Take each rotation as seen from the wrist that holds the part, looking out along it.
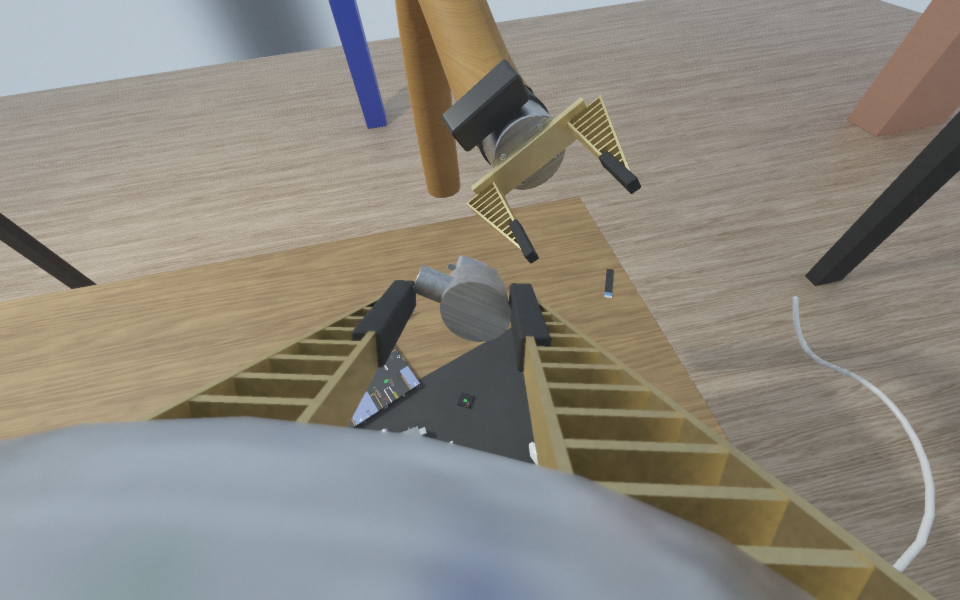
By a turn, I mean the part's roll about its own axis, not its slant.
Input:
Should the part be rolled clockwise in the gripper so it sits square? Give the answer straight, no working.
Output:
No

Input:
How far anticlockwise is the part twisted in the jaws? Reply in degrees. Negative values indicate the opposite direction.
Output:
-22
